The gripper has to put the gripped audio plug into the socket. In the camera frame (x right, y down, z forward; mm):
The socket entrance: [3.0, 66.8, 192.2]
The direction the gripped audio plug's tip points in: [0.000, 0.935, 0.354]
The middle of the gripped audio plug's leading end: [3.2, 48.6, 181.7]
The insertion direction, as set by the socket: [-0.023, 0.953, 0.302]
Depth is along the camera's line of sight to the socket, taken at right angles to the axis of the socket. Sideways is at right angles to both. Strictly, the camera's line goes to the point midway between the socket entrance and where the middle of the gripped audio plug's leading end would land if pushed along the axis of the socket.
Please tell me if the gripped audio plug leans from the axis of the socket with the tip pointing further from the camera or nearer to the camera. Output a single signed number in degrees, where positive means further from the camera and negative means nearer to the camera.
3.2
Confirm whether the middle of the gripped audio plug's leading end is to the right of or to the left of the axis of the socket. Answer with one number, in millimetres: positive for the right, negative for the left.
0
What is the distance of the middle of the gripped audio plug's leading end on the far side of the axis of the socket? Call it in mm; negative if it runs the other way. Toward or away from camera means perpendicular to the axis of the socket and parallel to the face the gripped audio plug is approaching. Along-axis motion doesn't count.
-4
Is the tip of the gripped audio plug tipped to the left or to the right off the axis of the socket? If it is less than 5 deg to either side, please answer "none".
none
